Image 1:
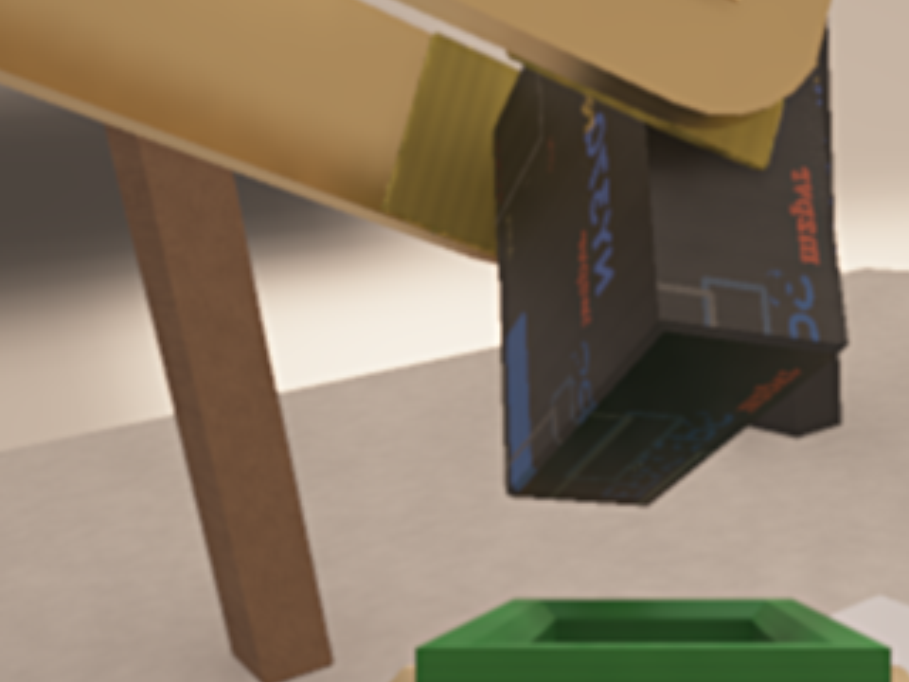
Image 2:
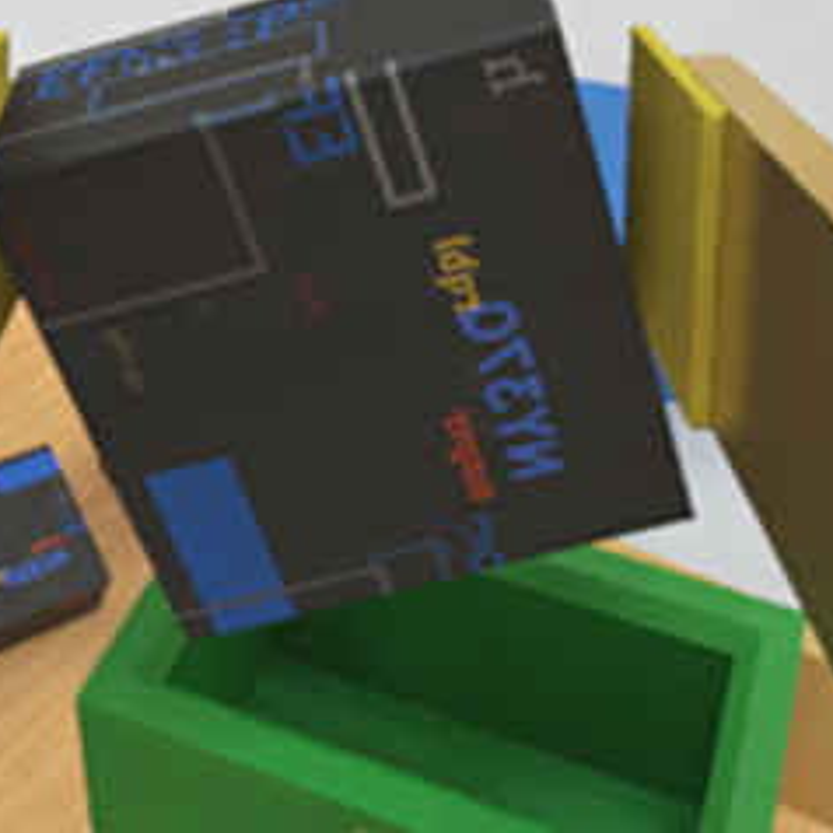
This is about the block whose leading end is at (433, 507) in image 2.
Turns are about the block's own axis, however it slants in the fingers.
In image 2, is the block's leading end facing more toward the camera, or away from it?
away
